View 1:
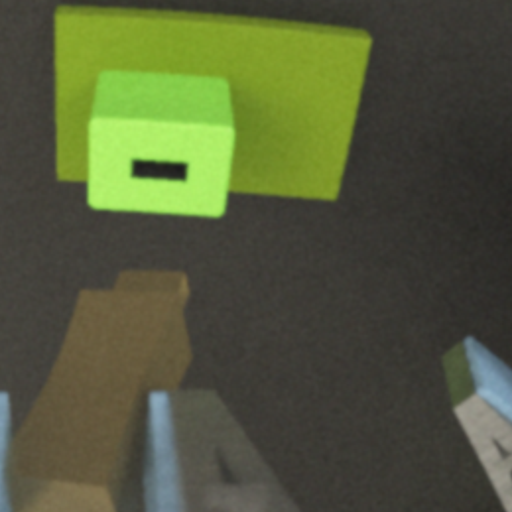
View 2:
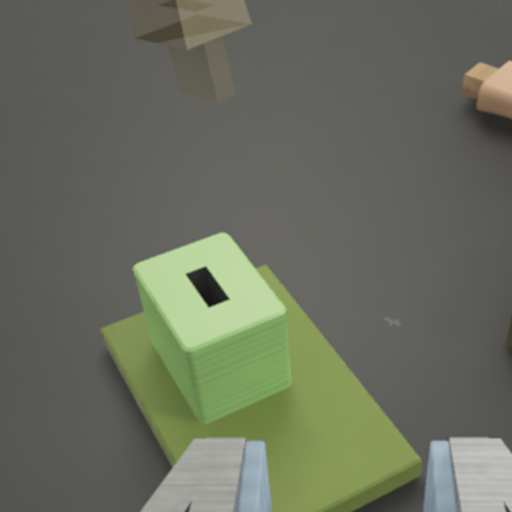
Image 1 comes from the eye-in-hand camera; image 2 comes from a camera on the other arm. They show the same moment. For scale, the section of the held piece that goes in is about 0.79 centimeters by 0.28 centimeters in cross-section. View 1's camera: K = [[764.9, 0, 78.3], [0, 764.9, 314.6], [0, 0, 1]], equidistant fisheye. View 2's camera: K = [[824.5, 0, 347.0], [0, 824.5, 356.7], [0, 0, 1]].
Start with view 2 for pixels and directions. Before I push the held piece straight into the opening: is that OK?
Not yet. Swing the held piece's rear end 5 degrees to the right and 12 degrees toward the viewer, pivoting on its tip. Twist it 15 degrees clockwise, as seen from its rear end. Move the held piece 4.0 mm to the left and 1.6 mm toward the viewer. Then slide it straight in.
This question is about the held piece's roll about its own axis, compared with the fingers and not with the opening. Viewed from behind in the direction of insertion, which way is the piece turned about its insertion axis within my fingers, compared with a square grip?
Anticlockwise
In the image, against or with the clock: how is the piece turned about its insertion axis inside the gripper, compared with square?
against the clock
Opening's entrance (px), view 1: (159, 170)
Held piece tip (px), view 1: (155, 279)
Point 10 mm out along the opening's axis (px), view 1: (158, 208)
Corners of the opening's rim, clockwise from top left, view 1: (131, 158), (189, 162), (187, 182), (130, 178)
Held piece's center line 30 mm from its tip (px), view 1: (69, 489)
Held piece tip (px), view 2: (207, 94)
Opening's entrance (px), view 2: (207, 286)
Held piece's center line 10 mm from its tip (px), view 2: (187, 10)
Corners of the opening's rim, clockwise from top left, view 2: (184, 273), (206, 265), (230, 299), (208, 308)
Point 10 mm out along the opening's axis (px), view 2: (198, 234)
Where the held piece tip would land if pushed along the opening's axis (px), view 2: (232, 275)
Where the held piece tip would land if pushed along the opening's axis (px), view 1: (159, 145)
